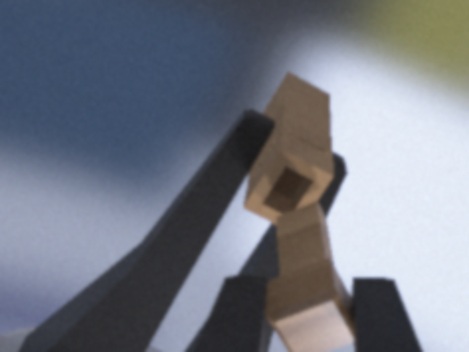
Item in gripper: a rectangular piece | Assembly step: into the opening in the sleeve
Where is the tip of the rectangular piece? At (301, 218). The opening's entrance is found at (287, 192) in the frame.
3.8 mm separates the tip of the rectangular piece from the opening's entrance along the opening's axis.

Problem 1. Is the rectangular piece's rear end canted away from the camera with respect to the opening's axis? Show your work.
Tip at (301, 218)
20 mm back along its center line: (310, 295)
If it were straight, that would be at (299, 285)
The difference has a component of 10.2 px away from the camera
At about 5.23 px/mm, that's 10.2 / 5.23 = 2.0 mm
Its rear end leans asin(2.0 / 20) = 6° that way, so its tip points toward the camera
Final answer: yes
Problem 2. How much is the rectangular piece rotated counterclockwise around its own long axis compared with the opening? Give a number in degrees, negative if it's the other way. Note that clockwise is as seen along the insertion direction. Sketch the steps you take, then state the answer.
Across its tip, its midline runs from (281, 226) to (321, 210)
Matched to the opening, that would run from (290, 233) to (312, 202)
So it's rolled about 37° clockwise
Final answer: -37
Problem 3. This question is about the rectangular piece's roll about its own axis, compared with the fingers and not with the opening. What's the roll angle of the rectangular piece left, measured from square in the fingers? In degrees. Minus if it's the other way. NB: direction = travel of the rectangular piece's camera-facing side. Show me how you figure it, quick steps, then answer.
Across its tip, its midline runs from (281, 226) to (321, 210)
Square in the fingers, that would run from (279, 219) to (323, 217)
So it's rolled about 23° left
Final answer: +23
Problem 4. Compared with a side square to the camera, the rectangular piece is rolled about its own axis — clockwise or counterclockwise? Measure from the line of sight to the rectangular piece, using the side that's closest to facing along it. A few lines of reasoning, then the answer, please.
Across its tip, its midline runs from (281, 226) to (321, 210)
Square to the camera, that would run from (279, 220) to (323, 215)
So it's rolled about 17° counterclockwise
Final answer: counterclockwise
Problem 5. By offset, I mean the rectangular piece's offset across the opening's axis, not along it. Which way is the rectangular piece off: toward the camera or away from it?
Away from the camera, 3.0 mm.
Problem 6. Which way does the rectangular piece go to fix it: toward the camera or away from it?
Toward the camera, 3.0 mm.
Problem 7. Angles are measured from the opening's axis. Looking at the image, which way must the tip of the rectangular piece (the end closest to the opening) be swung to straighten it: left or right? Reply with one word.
right
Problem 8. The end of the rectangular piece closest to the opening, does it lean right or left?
It leans left.
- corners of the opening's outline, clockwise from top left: (285, 166), (314, 180), (289, 218), (261, 203)
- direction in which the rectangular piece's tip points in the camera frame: [-0.09, -0.47, 0.88]
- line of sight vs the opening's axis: 30 degrees
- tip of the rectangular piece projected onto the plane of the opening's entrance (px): (301, 207)
